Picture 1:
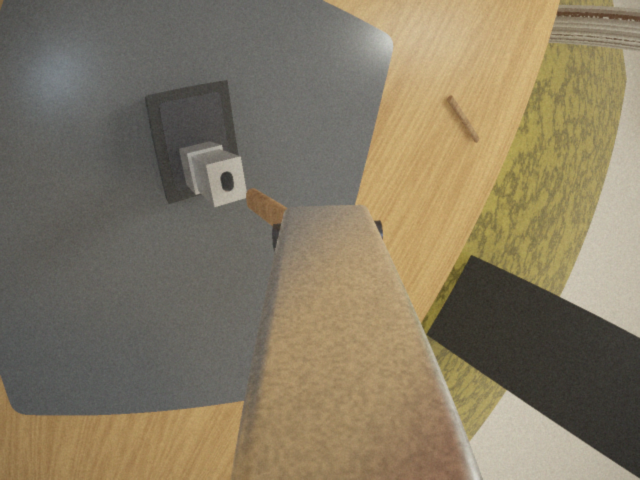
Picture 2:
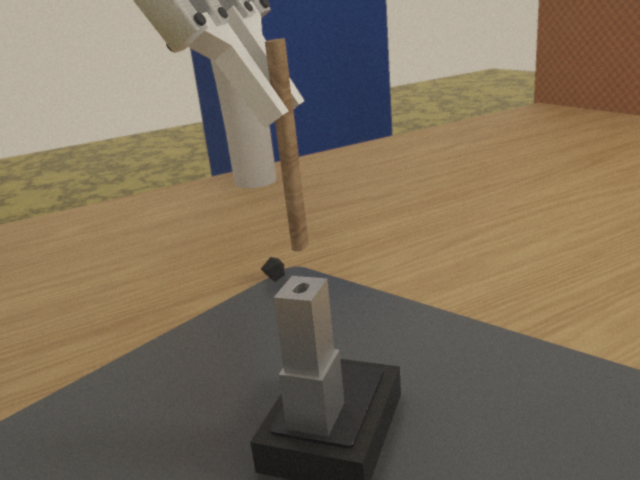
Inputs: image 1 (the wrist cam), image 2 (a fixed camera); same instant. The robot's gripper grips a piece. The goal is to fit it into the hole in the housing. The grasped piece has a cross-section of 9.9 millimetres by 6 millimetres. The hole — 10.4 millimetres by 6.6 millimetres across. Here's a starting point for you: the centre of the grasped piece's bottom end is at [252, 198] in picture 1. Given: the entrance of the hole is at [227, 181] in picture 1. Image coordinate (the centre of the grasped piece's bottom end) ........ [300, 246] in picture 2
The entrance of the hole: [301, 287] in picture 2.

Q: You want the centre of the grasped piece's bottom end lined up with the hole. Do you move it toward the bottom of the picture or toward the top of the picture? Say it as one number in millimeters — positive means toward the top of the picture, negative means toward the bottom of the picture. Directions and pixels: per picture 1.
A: 4
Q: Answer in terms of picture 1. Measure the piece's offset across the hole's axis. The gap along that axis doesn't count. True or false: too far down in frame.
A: True
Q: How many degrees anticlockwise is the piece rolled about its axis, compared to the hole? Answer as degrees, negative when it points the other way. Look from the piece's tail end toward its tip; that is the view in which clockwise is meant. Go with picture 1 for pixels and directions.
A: -2.1
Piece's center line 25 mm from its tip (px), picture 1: [276, 214]
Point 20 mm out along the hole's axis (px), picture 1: [240, 189]
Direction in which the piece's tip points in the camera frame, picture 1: [-0.53, -0.35, 0.77]
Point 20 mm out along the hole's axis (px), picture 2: [296, 248]
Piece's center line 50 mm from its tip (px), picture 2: [286, 134]
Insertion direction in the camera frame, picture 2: [0.09, 0.92, 0.38]
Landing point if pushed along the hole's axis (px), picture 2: [305, 293]
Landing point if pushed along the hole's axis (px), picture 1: [236, 188]
